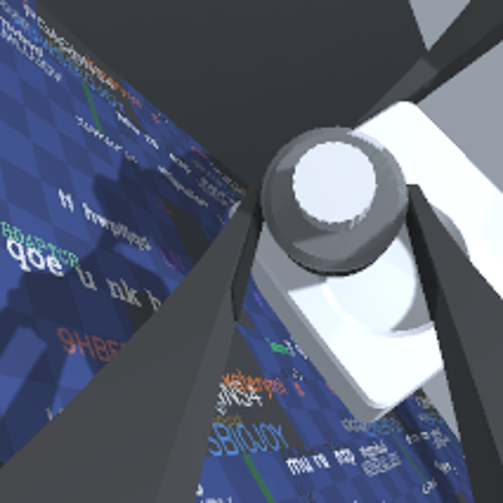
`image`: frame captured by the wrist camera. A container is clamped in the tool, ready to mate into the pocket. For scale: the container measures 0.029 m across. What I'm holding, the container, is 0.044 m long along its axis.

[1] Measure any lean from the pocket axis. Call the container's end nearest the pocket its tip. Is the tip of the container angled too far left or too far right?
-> Too far left

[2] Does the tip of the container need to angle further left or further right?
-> Further right

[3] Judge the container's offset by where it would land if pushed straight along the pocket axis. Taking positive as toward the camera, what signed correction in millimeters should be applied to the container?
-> +7.6 mm

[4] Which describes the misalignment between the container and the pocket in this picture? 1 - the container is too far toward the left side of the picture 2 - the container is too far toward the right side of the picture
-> 1

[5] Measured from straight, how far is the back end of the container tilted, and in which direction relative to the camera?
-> 15.2°, toward the camera

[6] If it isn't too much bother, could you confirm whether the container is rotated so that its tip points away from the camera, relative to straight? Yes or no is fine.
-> Yes
